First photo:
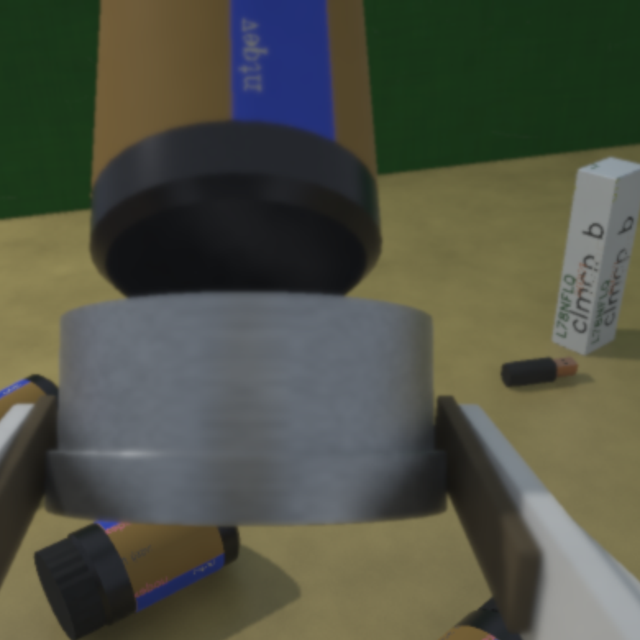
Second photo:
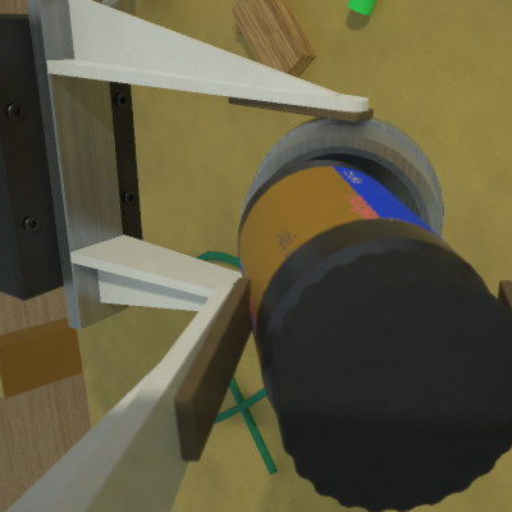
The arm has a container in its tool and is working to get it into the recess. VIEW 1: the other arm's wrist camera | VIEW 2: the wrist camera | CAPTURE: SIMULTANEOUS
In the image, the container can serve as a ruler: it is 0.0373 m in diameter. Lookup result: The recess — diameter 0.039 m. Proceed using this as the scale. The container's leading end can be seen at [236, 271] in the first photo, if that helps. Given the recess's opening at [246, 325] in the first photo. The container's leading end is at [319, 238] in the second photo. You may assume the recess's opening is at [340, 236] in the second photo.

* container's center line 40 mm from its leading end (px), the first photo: [232, 23]
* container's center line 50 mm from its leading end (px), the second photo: [374, 335]
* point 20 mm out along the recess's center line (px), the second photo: [333, 267]
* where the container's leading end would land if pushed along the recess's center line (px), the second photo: [322, 230]
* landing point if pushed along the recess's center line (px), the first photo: [236, 320]
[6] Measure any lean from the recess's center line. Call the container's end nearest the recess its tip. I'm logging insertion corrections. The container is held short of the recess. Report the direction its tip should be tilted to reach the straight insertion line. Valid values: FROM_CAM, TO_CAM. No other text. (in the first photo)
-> FROM_CAM
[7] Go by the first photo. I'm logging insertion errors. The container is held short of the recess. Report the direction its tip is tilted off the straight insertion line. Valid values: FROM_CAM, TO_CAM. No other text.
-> TO_CAM
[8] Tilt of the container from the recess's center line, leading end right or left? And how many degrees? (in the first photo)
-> right, 1 degree
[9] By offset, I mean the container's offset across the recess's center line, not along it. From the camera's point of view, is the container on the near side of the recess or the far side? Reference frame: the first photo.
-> The near side.
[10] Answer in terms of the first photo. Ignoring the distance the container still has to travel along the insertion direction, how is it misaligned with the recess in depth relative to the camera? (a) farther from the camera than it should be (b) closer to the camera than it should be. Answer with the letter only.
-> b
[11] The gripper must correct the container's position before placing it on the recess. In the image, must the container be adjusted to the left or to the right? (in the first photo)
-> To the right
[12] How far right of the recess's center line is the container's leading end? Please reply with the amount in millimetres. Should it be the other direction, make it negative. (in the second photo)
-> -5
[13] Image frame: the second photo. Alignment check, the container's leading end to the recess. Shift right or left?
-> right
